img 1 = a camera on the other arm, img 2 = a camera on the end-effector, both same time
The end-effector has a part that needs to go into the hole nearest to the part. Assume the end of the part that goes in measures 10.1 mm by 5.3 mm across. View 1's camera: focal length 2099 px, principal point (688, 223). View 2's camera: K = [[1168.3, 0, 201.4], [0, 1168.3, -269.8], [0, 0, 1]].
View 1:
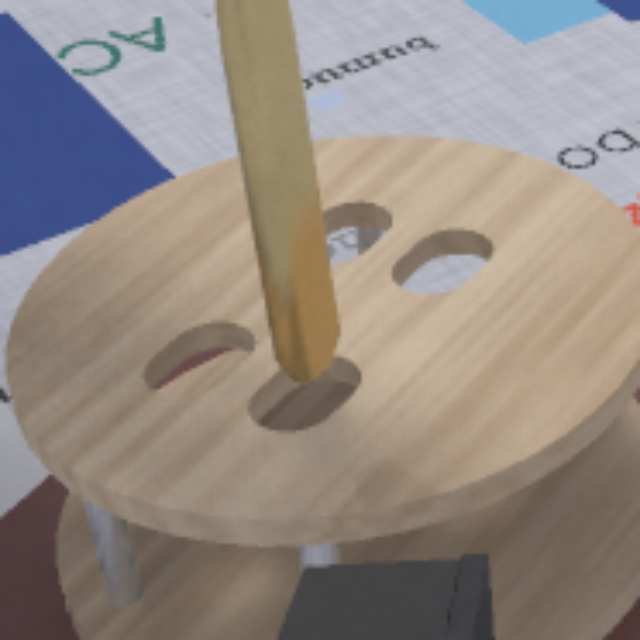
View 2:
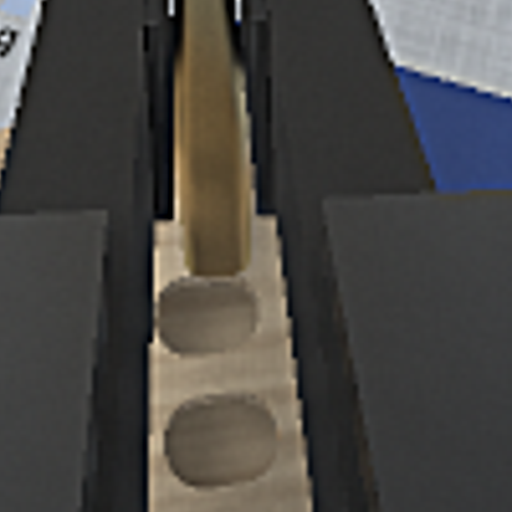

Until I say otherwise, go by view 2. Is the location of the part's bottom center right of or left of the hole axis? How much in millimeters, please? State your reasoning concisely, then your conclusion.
Bottom at (217, 267), hole at (206, 312)
Gap along the axis ≈ 6.9 mm
Pushed straight in, it lands at (218, 284)
Its miss has a component of 14.2 px right
Scale that way ≈ 6.36 px/mm
Offset = 14.2 / 6.36 = 2.2 mm
Final answer: 2.2 mm right
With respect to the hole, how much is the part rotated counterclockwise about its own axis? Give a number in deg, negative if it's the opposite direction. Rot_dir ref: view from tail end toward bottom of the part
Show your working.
Across its bottom, its midline runs from (198, 268) to (237, 266)
Matched to the hole, that would run from (198, 270) to (237, 265)
So it's rolled about 5° clockwise
Final answer: -5
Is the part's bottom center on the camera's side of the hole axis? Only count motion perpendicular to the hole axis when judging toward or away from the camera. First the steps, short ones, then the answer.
View 2: bottom at (217, 267), hole at (206, 312)
View 1: bottom at (312, 369), hole at (305, 392)
Let g be the gap along the axis, d the offset away from view 2's camera, and s the offset to the right in view 2
s ≈ 2.2 mm
In view 2 it looks 6.1 mm out along the axis: 0.32 g + 0.95 d - 0.02 s = 6.1
In view 1 it looks 2.7 mm out along the axis: 0.8 g - 0.43 d - 0.42 s = 2.7
Solving: g = 6.8 mm, d = 4.2 mm
Final answer: no
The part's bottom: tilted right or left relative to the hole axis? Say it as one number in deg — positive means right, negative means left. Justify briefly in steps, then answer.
Bottom at (217, 267)
50 mm back along its center line: (210, 114)
If it were straight, that would be at (210, 114)
The difference has a component of 0.0 px left
At about 8.06 px/mm, that's 0.0 / 8.06 = 0.0 mm
Its tail end leans asin(0.0 / 50) = 0° that way
Final answer: 0
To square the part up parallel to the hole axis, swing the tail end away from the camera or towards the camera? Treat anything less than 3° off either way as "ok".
ok
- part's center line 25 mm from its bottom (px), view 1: (285, 206)
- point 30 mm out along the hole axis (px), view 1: (273, 201)
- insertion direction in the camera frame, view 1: [0.03, 0.83, 0.56]
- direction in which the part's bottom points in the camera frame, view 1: [0.03, 0.83, 0.56]
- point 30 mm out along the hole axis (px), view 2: (200, 235)
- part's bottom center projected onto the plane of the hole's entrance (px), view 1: (318, 411)
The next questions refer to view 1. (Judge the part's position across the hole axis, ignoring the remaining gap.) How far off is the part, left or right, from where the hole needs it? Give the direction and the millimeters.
1.3 mm right
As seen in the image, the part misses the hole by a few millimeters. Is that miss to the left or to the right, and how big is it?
To the right, 1.3 mm
